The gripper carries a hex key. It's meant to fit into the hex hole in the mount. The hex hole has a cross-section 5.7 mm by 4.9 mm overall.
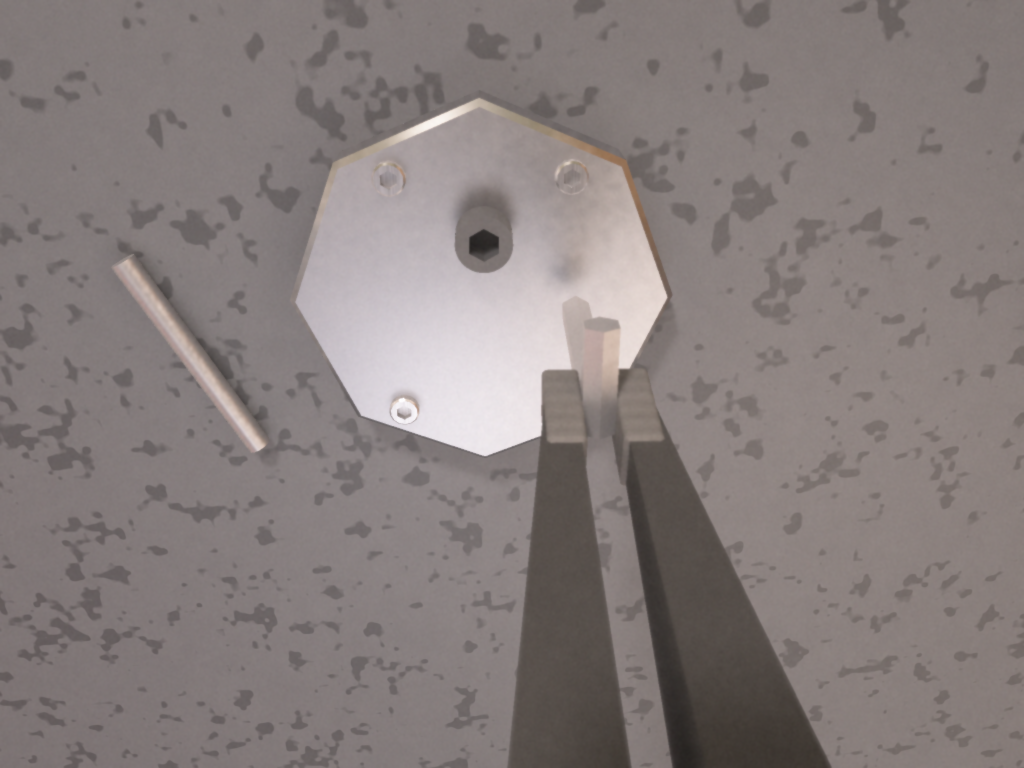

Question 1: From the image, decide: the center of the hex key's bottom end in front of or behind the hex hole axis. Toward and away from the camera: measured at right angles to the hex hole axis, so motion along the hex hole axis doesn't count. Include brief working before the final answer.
Tip at (575, 308), hex hole at (483, 245)
Gap along the axis ≈ 1.3 mm
Pushed straight in, it lands at (574, 305)
Its miss has a component of 73.9 px away from the viewer
Scale that way ≈ 5.6 px/mm
Offset = 73.9 / 5.6 = 13.2 mm
Answer: behind
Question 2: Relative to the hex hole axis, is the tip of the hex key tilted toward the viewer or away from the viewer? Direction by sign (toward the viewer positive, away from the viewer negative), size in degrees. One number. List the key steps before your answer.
If it were straight, the hex key would be seen about 24° from end-on
It's seen about 23° from end-on
Its back end leans 24 - 23 = 1° toward the viewer, so its tip points away from the viewer
Answer: -1
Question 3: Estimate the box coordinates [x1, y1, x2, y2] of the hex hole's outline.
[468, 229, 498, 260]
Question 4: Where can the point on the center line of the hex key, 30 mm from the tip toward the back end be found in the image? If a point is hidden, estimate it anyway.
(593, 391)
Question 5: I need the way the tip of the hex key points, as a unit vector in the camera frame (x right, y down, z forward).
[-0.01, -0.45, 0.89]
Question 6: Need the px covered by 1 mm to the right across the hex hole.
6.1
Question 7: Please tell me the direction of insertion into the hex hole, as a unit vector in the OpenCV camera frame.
[-0.03, -0.47, 0.88]
